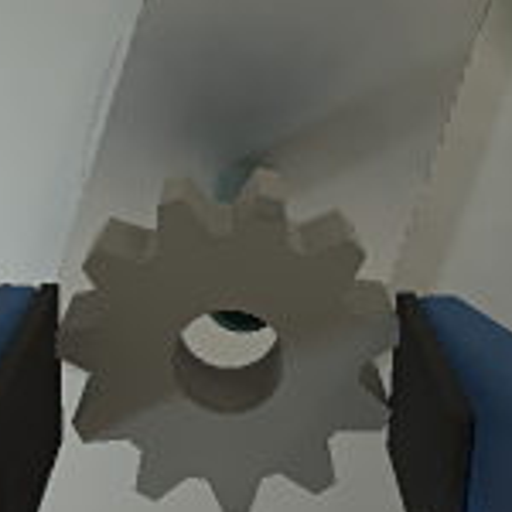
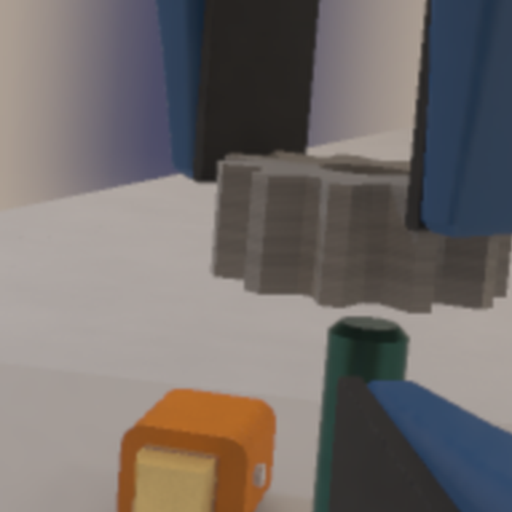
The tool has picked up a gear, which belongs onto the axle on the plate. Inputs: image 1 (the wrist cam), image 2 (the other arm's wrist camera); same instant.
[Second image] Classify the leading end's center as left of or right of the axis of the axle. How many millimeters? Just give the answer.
2.1 mm left
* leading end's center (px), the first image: (229, 320)
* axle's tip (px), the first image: (244, 296)
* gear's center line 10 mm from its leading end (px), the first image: (228, 350)
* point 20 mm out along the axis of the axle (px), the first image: (245, 356)
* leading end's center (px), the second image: (355, 281)
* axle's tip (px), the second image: (369, 322)
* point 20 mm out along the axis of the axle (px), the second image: (384, 157)
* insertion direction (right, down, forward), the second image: [-0.06, 0.99, 0.15]
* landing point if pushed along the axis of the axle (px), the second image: (351, 320)
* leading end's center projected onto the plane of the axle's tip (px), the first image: (229, 307)
